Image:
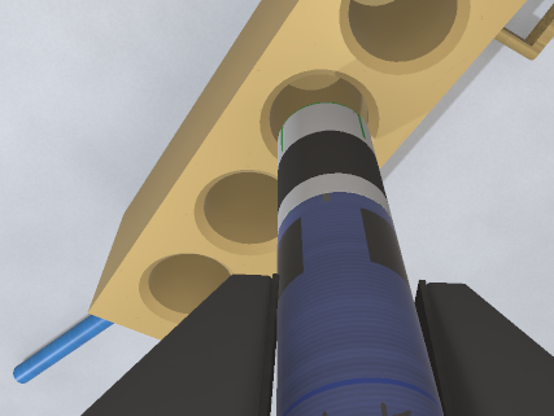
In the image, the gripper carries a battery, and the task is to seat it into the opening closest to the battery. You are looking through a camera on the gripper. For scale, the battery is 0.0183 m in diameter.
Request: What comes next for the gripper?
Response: It's lined up and straight, so guide it straight in.
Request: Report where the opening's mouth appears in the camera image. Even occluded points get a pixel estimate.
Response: [319, 124]
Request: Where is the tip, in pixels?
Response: [324, 142]
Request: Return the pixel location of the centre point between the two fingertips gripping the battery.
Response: [346, 298]
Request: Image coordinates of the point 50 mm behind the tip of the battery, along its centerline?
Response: [350, 352]
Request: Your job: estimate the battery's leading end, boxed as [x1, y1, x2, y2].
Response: [277, 101, 370, 179]
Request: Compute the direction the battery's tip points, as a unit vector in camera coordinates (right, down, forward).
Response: [-0.06, -0.53, 0.85]
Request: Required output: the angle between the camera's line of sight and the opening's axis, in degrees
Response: 30 deg
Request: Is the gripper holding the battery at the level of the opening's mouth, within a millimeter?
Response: no
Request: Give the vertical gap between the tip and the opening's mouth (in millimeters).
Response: 6.4 mm
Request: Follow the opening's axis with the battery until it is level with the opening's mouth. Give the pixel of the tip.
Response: [322, 126]
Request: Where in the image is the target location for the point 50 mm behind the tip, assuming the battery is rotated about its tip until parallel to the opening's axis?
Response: [350, 352]
